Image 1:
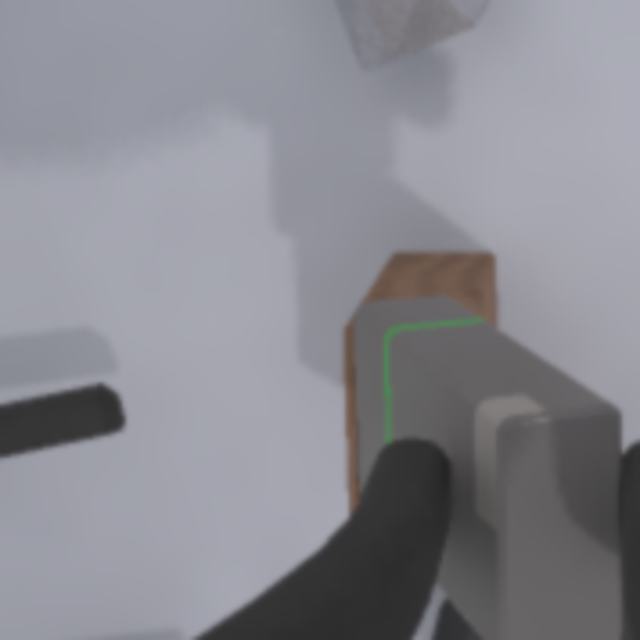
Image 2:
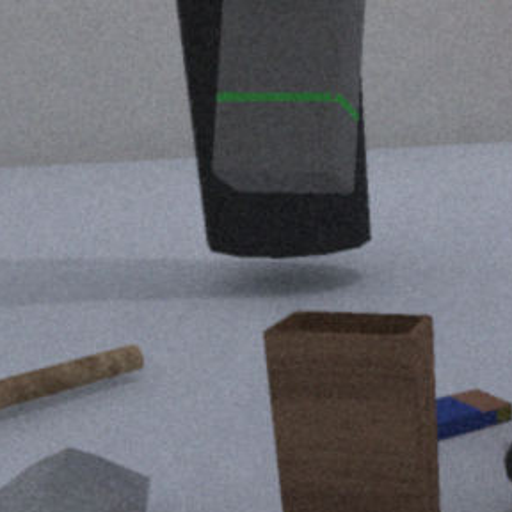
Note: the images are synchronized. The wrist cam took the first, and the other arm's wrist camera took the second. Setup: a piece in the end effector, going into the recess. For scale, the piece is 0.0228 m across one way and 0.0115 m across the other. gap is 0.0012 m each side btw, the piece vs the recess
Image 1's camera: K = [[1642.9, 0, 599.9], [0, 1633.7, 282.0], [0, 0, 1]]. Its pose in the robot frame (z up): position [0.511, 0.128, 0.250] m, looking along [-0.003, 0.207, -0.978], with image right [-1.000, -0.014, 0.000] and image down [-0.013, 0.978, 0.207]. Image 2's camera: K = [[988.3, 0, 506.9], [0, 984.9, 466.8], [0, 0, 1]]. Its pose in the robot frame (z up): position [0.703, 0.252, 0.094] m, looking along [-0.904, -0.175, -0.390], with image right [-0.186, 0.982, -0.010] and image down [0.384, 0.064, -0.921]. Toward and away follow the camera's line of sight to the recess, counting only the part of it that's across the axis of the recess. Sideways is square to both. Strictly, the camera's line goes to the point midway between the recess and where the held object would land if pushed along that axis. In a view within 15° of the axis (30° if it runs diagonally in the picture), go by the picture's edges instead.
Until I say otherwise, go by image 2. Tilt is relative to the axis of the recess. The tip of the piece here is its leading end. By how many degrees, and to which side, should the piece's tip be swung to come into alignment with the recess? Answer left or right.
8.3 degrees, right
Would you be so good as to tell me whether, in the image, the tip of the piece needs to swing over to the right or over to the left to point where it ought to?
It needs to swing 8.3° over to the right.
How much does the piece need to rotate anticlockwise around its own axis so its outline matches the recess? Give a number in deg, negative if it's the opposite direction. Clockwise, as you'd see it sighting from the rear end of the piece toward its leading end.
0.0
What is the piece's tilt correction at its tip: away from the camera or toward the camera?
The tip needs 21.7° away from the camera.
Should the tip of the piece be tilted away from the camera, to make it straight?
Yes
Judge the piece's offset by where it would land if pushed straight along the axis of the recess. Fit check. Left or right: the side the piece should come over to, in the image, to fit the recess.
Right
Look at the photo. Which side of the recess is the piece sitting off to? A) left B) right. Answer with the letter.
A
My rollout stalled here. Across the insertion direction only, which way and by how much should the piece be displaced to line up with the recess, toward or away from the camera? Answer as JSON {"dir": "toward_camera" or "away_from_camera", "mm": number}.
{"dir": "toward_camera", "mm": 6.4}
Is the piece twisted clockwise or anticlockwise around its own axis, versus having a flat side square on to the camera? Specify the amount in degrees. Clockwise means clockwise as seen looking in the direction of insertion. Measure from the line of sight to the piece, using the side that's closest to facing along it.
Clockwise, 23.0 deg
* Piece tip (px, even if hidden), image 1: (405, 396)
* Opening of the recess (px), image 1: (409, 429)
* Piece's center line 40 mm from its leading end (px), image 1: (532, 510)
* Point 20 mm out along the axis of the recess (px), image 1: (390, 480)
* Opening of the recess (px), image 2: (349, 322)
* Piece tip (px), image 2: (283, 184)
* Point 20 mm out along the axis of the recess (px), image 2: (341, 211)
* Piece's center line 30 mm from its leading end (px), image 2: (294, 16)
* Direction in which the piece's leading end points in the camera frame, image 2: [-0.06, 1.00, 0.00]
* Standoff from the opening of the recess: 24.2 mm
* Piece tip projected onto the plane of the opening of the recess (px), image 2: (296, 317)
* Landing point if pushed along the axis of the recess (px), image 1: (427, 344)
